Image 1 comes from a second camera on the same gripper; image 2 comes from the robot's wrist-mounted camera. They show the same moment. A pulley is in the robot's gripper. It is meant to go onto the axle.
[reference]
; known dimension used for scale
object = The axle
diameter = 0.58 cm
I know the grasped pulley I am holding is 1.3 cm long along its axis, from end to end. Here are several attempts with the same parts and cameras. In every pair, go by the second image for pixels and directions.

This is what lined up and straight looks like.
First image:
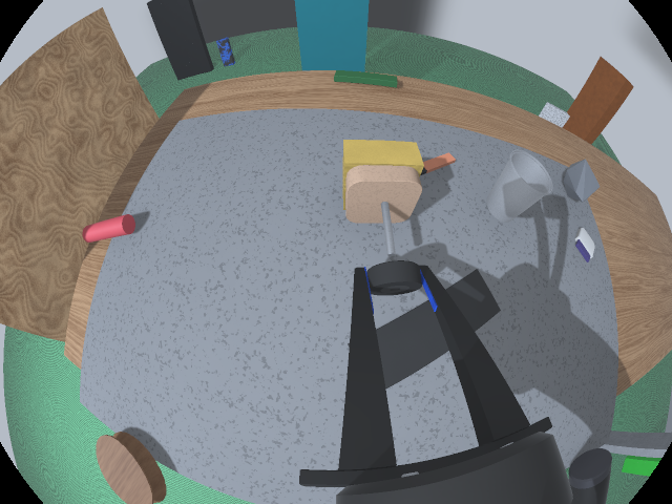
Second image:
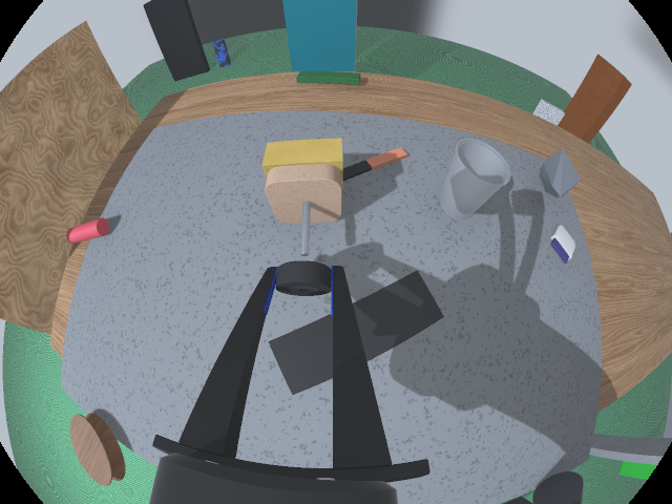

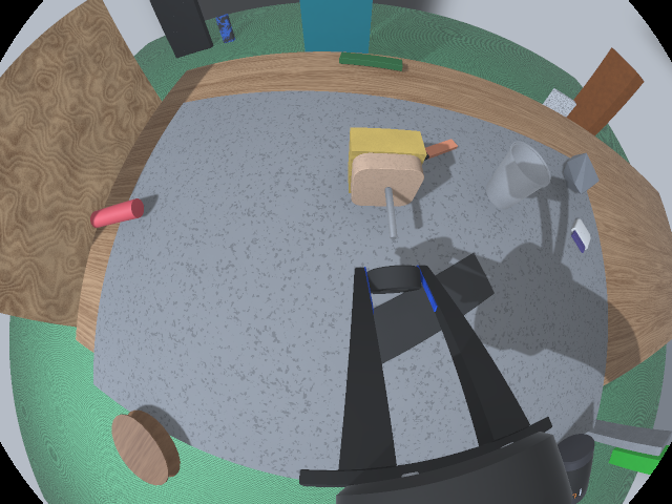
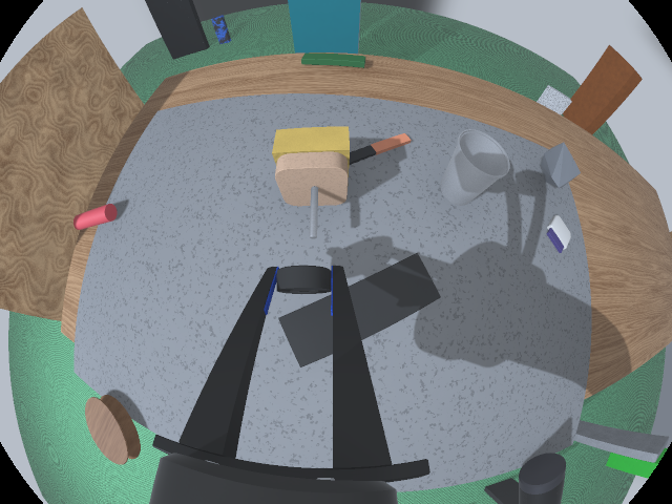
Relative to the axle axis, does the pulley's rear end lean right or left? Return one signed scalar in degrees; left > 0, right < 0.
-1

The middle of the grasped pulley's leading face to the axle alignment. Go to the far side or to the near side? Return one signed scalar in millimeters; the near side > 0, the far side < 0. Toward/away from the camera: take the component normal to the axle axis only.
-8.0

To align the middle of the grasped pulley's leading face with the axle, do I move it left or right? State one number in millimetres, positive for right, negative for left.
5.5

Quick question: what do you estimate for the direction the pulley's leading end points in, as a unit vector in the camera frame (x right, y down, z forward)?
[-0.03, -0.96, 0.27]

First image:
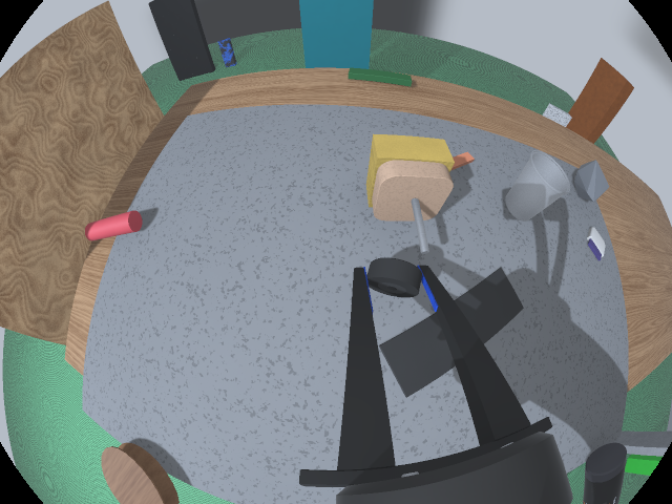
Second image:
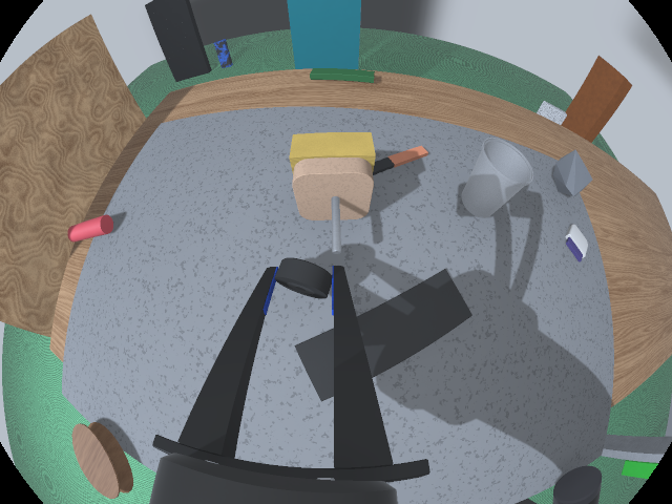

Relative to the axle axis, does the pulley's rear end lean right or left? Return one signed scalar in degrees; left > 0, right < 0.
18

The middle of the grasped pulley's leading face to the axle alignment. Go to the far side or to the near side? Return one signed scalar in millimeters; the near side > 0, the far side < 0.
9.5

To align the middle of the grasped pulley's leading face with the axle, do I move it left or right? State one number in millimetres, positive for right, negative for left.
18.5

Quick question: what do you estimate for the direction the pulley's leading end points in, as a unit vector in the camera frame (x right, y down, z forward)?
[0.29, -0.88, 0.38]

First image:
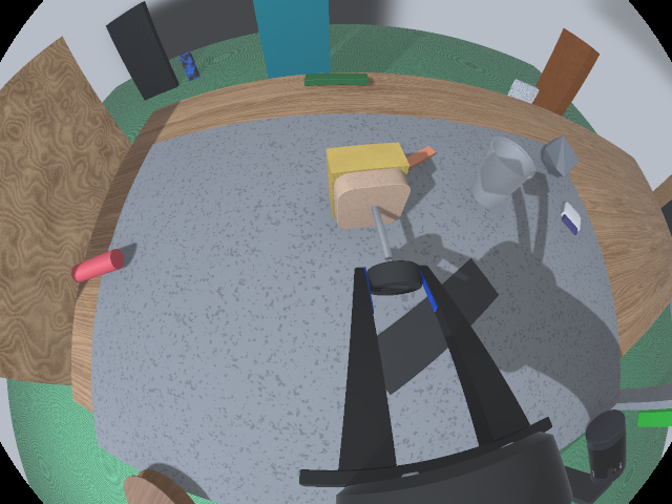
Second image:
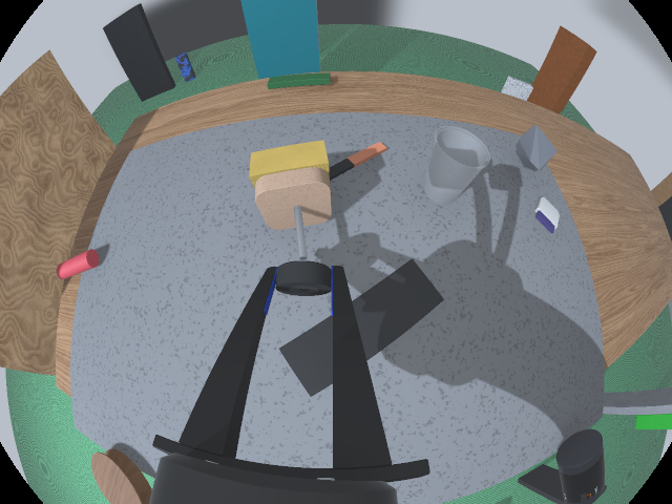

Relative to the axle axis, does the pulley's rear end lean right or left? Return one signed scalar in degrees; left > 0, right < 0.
8

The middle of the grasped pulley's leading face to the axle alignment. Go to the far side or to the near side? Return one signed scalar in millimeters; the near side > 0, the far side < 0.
-3.4

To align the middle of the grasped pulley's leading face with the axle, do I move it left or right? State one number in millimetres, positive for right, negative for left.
0.4

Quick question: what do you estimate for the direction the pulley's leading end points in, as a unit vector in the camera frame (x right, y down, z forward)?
[-0.02, -0.92, 0.39]

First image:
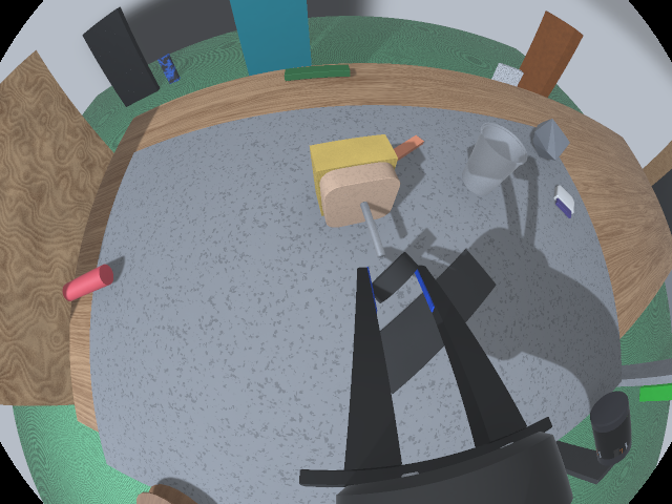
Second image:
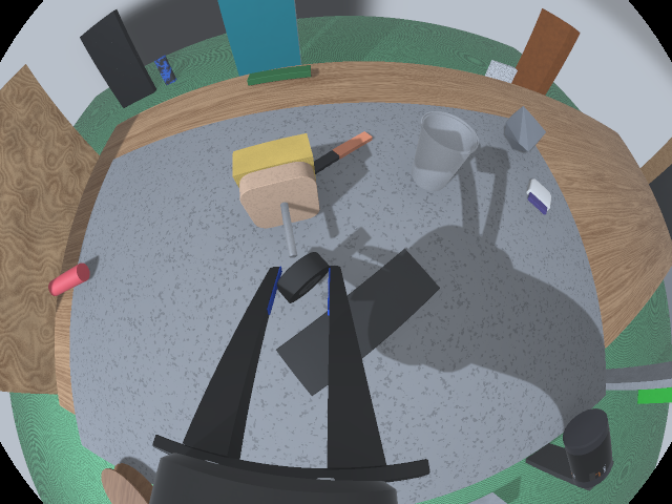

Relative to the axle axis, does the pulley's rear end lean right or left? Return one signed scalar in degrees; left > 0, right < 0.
-29

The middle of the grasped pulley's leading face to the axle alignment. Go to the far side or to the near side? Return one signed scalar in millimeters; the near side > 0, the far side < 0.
1.9

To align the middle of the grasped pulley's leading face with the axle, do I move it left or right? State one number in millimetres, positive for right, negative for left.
-0.5

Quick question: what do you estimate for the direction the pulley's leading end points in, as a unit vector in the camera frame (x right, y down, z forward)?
[-0.68, -0.71, 0.18]
